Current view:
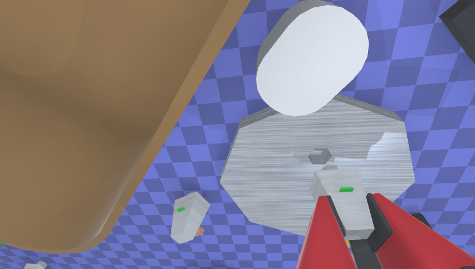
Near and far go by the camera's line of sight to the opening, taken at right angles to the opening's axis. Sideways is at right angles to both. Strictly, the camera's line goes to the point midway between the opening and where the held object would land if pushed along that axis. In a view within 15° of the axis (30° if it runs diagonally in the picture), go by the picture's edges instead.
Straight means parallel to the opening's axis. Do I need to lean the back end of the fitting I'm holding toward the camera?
Yes.

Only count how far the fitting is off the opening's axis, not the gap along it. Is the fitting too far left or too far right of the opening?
right

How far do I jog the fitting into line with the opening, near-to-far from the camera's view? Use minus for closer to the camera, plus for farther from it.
-1.6 mm

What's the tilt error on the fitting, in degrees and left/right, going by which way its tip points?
4° left

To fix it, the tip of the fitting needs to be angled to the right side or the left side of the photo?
It needs to be angled to the right side.
